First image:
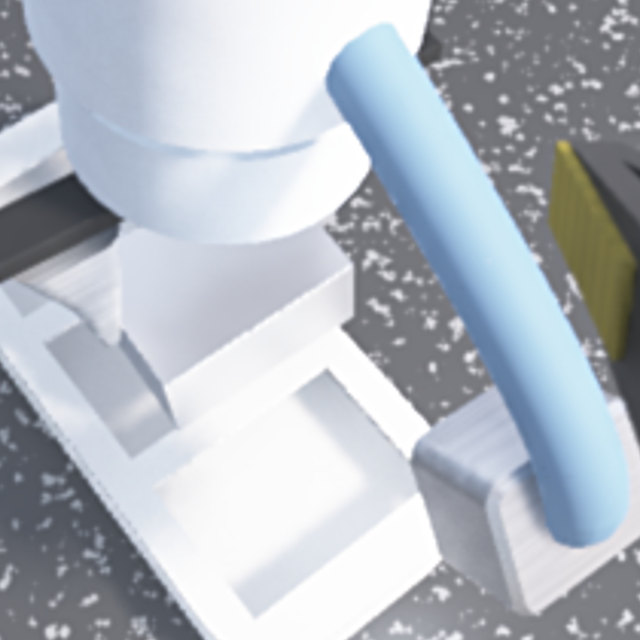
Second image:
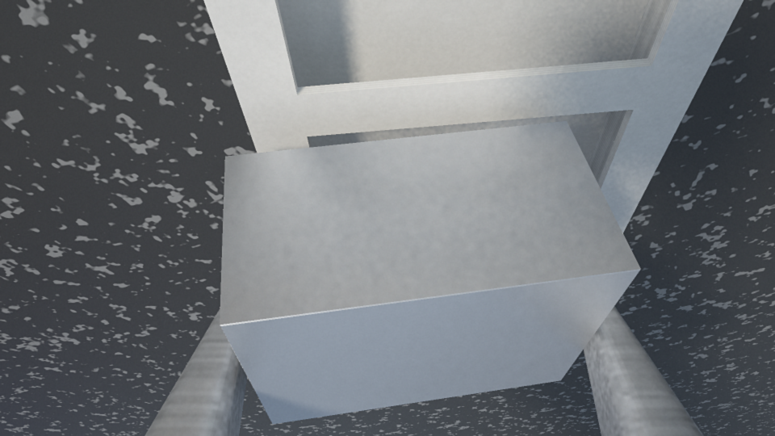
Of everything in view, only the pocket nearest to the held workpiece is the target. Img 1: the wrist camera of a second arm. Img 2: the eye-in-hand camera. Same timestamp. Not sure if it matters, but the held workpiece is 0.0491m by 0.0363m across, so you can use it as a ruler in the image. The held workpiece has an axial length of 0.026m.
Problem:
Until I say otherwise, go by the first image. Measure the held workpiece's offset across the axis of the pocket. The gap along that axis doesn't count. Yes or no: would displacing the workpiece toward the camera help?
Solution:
Yes

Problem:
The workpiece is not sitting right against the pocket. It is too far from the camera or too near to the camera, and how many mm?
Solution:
Too far from the camera, by 3 mm.

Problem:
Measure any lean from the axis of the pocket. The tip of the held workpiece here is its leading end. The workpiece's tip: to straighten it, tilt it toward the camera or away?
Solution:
Toward, by 3°.

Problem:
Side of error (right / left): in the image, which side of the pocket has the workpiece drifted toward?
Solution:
Right

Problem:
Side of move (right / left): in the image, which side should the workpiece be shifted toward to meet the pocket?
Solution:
Left

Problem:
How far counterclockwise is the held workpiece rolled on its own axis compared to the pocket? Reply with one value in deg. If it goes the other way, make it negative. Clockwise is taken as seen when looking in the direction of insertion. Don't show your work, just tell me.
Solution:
-3

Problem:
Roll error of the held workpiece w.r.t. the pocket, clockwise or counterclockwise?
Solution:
clockwise

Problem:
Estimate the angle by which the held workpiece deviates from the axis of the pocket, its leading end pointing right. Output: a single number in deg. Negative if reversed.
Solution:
+4

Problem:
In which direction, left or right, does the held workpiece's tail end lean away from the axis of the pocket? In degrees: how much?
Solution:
4 degrees left
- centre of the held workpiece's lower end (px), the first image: (224, 315)
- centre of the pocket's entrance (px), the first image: (173, 340)
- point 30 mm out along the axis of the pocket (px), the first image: (167, 277)
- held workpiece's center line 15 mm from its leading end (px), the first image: (219, 286)
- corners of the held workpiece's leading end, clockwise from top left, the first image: (97, 314), (266, 208), (353, 315), (179, 431)
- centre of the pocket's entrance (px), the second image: (462, 198)
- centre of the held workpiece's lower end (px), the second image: (397, 214)
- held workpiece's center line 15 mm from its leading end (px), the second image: (413, 292)
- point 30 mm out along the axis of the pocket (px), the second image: (492, 356)
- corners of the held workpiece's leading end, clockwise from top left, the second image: (225, 155), (566, 120), (517, 255), (268, 287)
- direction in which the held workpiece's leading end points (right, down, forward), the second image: [-0.15, -0.79, 0.59]
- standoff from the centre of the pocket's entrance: 6 mm
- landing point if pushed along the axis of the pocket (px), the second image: (395, 189)
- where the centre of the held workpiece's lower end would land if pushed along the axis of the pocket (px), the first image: (225, 326)

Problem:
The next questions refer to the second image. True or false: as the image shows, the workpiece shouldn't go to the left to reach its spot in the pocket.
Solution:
True

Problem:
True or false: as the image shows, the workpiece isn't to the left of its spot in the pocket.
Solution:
False
